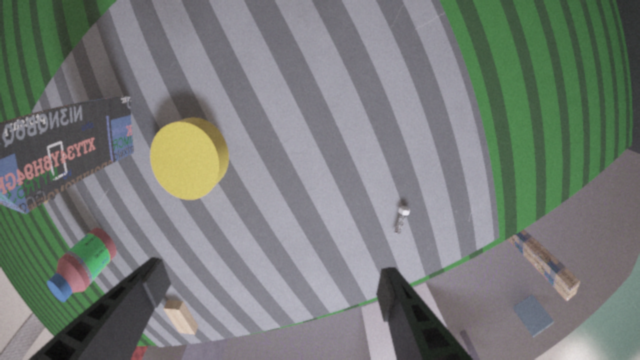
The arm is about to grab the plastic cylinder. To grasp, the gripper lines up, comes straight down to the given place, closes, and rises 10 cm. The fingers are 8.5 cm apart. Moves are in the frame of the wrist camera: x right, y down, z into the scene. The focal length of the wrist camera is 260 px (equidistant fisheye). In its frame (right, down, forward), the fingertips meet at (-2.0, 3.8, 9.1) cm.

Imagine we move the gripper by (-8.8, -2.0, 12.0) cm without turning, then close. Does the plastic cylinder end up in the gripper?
No

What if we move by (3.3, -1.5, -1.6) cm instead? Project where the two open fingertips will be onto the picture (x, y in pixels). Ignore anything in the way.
(224, 254) and (480, 248)

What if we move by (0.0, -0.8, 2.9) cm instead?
(195, 239) and (365, 244)

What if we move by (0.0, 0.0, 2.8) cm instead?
(195, 254) and (366, 259)

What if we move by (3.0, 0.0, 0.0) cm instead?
(233, 279) and (448, 274)

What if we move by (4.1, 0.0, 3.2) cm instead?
(276, 257) and (440, 252)

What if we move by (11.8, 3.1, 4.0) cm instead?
(416, 300) and (521, 280)

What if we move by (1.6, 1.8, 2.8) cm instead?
(227, 289) and (394, 290)

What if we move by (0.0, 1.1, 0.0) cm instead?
(170, 294) and (376, 305)
